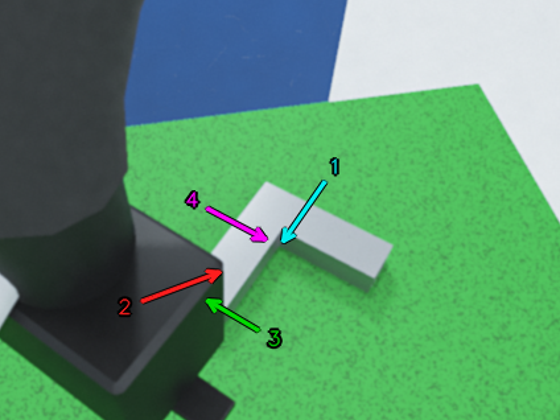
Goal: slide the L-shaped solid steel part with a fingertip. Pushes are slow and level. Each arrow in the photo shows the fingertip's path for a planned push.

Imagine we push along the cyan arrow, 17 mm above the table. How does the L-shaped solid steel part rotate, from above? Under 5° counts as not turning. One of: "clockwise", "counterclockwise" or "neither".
neither
